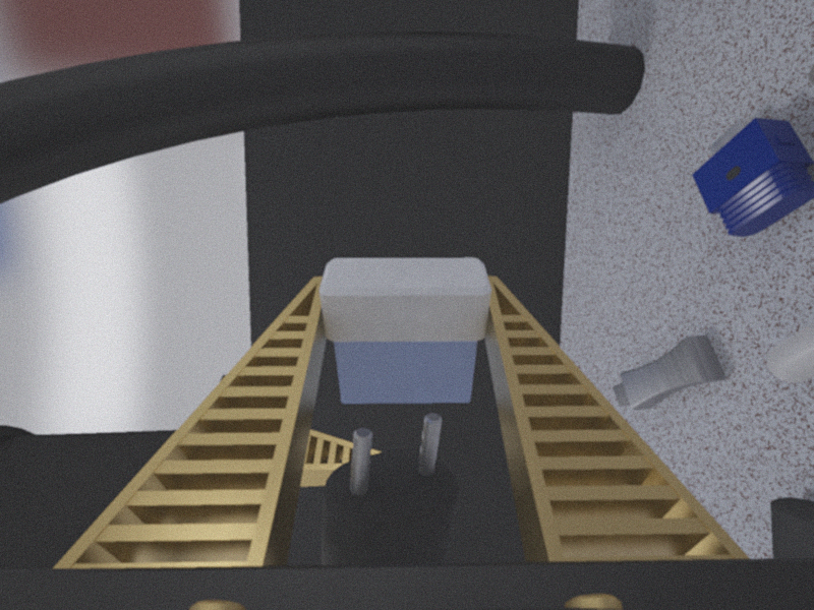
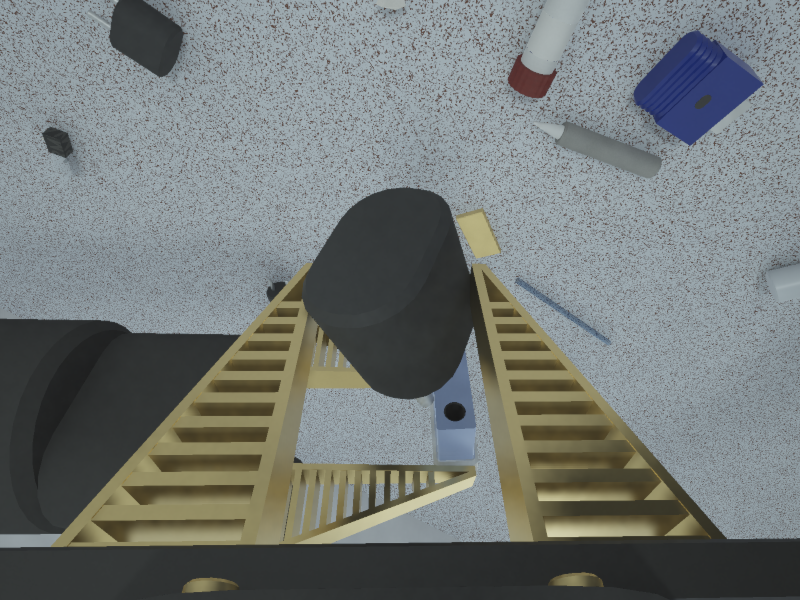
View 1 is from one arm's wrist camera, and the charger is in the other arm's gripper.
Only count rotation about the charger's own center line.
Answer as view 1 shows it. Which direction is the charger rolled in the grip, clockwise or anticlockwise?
Anticlockwise
